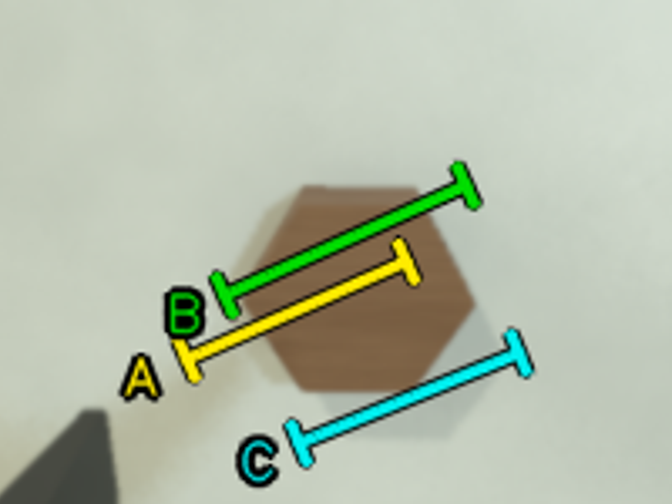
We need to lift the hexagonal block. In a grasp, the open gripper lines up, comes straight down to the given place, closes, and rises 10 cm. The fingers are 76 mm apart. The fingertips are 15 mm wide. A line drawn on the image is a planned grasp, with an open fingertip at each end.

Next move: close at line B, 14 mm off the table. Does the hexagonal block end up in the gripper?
Yes
